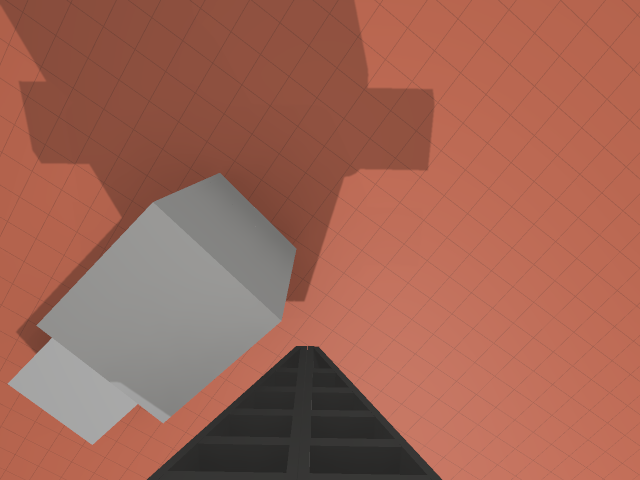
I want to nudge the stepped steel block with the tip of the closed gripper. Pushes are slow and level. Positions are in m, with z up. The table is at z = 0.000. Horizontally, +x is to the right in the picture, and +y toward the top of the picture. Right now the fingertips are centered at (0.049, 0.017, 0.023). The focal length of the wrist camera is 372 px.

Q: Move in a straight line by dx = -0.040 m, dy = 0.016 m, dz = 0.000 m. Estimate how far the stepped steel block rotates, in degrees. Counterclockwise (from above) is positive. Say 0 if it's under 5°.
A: 0

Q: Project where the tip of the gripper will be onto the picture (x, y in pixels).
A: (194, 318)
